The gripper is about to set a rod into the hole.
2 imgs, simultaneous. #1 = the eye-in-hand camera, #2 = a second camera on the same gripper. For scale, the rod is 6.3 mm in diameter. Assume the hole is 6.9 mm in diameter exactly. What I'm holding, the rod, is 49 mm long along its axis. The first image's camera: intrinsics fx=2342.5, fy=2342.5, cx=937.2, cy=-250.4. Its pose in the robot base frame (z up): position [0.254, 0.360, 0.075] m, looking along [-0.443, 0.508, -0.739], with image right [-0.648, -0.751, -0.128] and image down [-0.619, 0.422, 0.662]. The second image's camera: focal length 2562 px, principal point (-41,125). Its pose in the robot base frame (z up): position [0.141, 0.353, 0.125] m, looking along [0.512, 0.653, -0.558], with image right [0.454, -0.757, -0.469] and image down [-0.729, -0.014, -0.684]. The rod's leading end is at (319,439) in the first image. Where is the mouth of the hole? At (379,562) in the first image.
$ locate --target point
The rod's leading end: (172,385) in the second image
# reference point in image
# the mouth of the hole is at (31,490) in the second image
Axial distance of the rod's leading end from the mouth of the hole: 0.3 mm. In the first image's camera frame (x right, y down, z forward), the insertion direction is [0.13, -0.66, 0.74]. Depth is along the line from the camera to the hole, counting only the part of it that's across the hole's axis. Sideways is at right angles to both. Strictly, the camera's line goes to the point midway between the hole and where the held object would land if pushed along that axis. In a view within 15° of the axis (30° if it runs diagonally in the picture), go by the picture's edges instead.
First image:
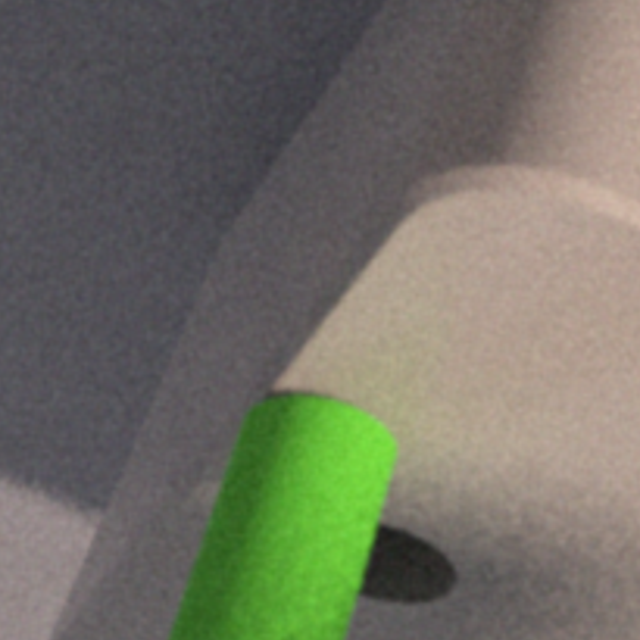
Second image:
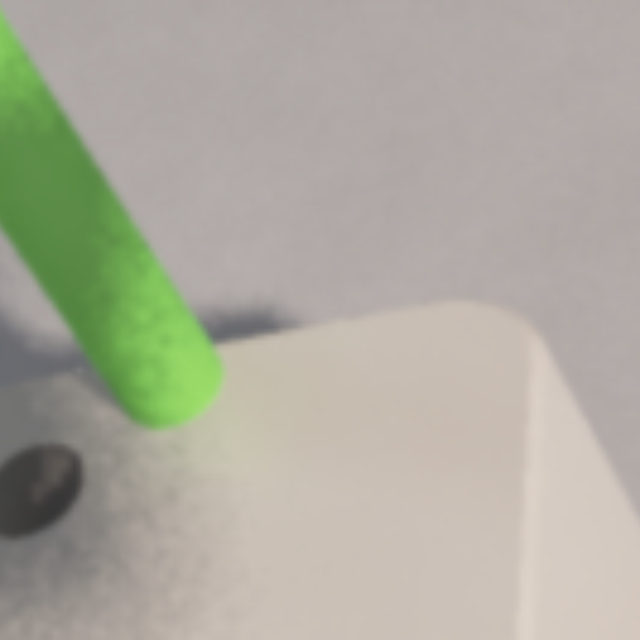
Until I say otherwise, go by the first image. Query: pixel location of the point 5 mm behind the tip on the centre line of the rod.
(284,551)
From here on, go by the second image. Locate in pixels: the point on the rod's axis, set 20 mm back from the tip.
(24,160)
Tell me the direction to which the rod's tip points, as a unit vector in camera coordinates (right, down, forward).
[0.44, 0.66, 0.60]
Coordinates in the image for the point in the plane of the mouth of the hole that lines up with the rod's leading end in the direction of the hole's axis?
(175,388)
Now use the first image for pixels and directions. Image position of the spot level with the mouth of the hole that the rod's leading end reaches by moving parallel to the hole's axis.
(322,433)
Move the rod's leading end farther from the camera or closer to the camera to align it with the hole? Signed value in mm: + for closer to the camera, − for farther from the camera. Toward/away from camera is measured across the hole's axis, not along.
-9.4
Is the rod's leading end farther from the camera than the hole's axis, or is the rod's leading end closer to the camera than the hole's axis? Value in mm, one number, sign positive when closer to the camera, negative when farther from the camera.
+9.4
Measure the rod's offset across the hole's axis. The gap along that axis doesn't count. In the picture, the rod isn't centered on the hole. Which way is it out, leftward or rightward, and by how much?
Leftward, 4.1 mm
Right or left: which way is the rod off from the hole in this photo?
It's off to the left.
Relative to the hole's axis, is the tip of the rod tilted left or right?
Left
